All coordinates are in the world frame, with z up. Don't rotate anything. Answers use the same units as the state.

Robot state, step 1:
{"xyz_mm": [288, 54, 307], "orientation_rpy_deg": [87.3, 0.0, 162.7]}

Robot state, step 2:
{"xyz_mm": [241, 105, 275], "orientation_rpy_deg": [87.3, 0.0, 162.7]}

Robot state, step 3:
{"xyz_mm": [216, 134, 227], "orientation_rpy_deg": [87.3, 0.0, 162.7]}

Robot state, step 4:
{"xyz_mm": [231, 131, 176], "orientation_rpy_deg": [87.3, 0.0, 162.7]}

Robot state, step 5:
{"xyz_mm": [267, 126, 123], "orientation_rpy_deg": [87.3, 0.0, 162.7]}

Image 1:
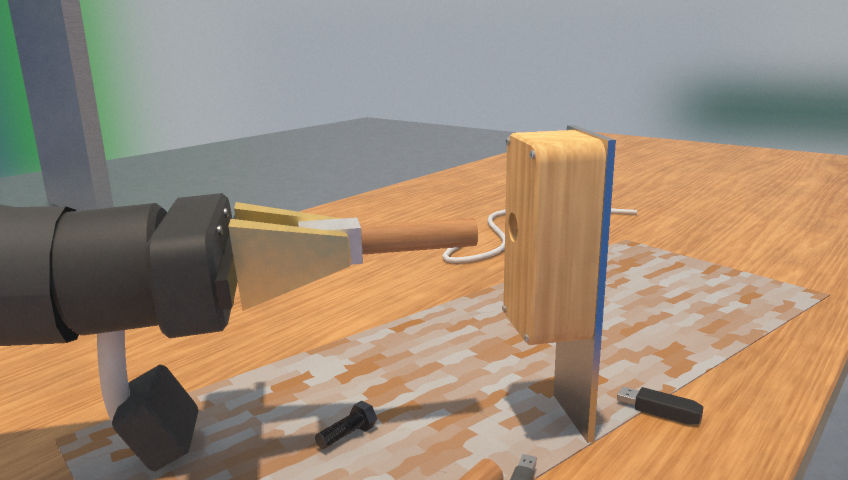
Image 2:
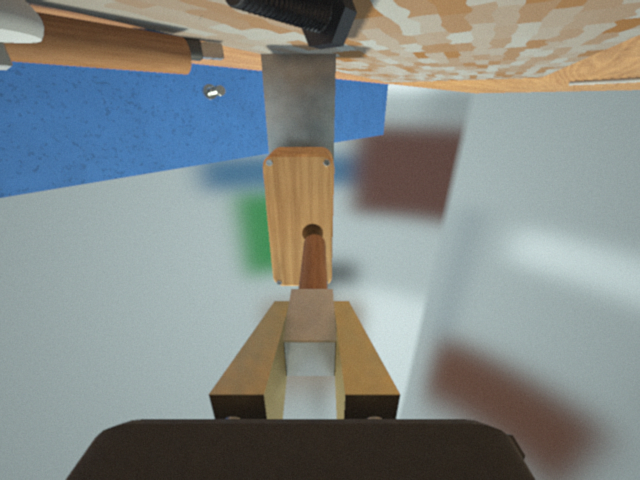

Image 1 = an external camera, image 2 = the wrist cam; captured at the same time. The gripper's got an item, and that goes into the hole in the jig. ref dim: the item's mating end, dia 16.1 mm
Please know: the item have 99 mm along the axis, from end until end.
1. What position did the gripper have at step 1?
[288, 54, 307]
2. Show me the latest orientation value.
[87.3, 0.0, 162.7]
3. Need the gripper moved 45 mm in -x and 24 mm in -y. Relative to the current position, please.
[-45, -24, 0]
